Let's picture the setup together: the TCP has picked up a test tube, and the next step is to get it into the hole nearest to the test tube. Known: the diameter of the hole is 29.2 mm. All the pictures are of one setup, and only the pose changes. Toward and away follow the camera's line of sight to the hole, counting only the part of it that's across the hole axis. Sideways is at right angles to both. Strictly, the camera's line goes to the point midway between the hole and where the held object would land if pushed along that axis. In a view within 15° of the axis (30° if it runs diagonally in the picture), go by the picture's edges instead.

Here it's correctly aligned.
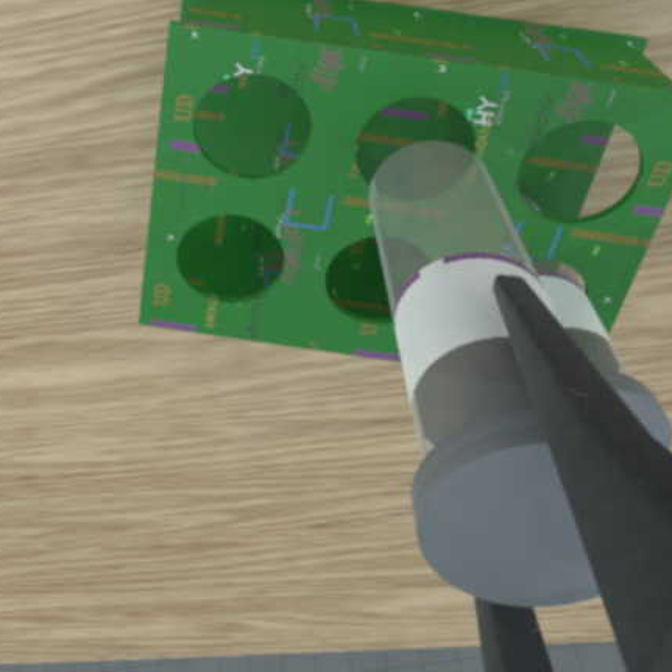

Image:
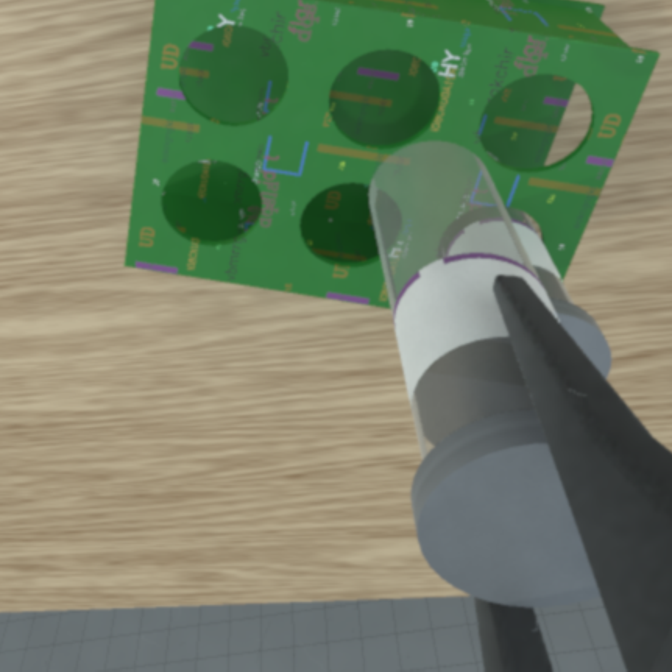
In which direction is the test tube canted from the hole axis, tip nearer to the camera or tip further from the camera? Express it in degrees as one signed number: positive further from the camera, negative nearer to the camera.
0

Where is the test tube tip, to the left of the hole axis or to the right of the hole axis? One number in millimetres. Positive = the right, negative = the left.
+3.6
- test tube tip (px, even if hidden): (428, 191)
